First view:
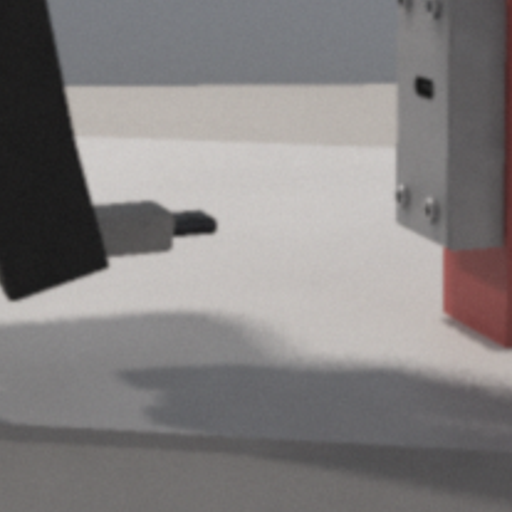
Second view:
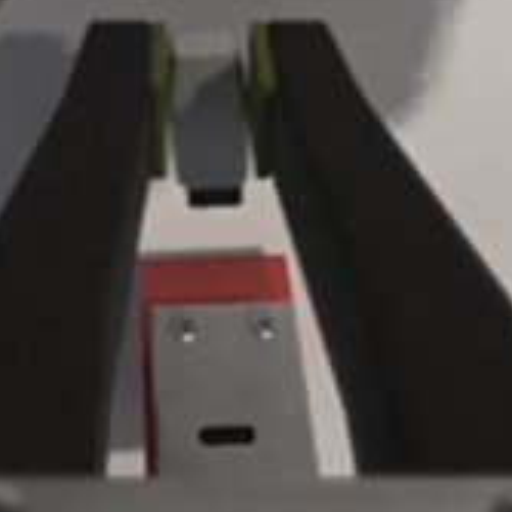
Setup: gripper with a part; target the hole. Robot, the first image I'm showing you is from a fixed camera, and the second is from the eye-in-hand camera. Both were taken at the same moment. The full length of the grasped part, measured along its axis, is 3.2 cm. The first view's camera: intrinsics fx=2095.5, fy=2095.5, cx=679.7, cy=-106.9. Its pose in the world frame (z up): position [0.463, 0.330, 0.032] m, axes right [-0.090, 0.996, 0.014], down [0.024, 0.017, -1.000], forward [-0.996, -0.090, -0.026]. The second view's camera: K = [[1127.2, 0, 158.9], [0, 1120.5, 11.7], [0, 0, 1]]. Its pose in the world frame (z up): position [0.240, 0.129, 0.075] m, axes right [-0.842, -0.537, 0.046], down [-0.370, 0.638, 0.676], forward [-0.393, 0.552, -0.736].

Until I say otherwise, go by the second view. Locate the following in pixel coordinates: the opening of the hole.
[227, 435]
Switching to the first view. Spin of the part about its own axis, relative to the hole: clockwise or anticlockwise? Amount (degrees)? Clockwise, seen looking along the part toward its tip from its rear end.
Clockwise, 3°
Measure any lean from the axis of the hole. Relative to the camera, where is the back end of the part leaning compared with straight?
Toward the camera
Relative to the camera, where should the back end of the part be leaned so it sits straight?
Away from the camera
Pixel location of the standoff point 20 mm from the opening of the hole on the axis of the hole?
[301, 93]
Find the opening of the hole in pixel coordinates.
[424, 87]
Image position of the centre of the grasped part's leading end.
[208, 221]
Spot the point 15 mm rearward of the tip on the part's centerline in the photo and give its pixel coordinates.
[109, 230]
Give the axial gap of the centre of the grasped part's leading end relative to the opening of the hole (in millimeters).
34 mm
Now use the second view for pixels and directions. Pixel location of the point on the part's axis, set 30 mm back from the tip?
[203, 57]
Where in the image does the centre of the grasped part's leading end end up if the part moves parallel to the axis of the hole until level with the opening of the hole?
[208, 330]
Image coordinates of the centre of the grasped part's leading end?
[215, 201]
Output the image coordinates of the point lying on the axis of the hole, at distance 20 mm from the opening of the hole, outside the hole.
[233, 367]
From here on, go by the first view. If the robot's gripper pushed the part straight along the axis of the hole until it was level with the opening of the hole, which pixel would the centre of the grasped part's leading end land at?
[426, 205]
